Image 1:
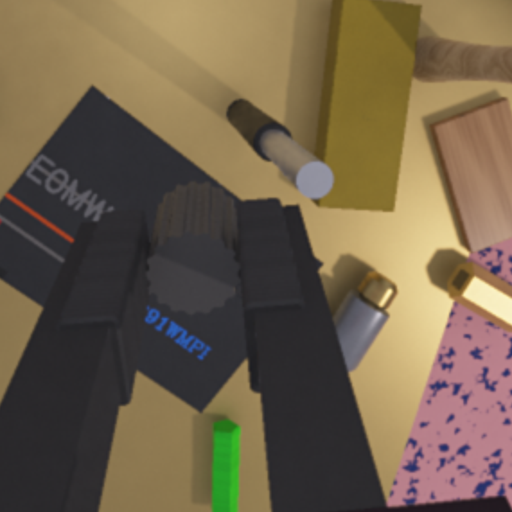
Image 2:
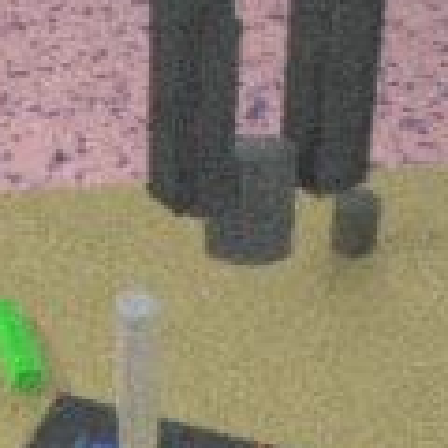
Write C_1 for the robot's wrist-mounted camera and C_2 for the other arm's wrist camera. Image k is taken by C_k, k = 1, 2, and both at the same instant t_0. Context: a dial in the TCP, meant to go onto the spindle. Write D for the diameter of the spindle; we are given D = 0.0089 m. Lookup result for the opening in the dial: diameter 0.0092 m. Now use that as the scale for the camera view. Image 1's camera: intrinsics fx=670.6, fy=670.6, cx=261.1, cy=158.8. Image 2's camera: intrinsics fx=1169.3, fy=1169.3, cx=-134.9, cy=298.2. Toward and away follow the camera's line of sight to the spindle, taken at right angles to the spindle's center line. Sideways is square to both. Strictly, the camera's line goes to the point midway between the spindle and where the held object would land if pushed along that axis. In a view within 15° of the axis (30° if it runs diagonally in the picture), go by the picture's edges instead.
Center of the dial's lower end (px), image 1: [197, 218]
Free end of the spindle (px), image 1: [314, 180]
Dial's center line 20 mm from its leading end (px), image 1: [194, 263]
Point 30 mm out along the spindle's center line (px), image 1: [349, 211]
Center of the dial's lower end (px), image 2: [247, 250]
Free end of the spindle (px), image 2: [137, 304]
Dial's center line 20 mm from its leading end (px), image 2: [251, 164]
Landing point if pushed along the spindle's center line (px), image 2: [246, 259]
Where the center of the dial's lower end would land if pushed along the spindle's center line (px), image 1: [196, 216]
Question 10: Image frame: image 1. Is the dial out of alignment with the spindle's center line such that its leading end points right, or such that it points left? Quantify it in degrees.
Right, 10°
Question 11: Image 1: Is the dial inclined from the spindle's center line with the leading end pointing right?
Yes
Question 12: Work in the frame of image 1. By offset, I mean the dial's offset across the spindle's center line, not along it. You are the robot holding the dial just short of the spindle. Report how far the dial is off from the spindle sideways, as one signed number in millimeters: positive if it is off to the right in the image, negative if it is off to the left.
-28.0 mm
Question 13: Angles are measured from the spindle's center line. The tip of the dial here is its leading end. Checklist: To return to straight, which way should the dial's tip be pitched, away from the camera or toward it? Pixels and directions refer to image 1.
The tip should be pitched 8° away from the camera.
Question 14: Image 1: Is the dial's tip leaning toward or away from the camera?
It's leaning toward the camera.
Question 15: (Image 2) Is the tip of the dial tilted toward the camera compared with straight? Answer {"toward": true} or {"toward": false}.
{"toward": true}
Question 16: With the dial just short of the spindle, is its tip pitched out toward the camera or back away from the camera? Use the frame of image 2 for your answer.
Out toward the camera
